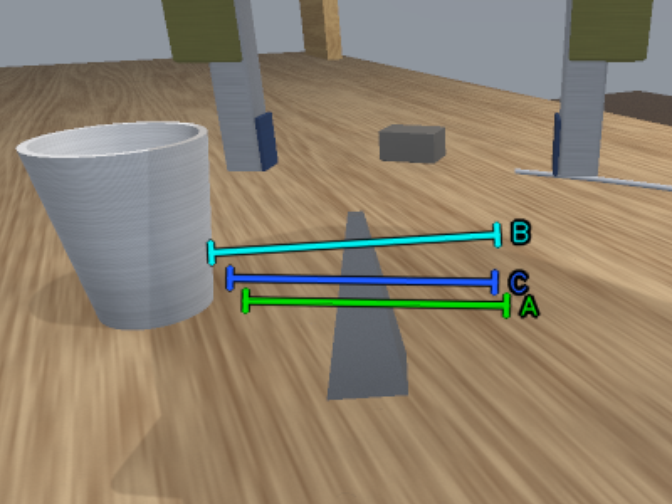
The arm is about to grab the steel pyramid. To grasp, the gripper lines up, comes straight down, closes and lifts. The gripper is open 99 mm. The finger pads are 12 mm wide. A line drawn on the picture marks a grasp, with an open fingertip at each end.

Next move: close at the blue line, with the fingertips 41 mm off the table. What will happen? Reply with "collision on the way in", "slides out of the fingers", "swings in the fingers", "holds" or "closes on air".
holds
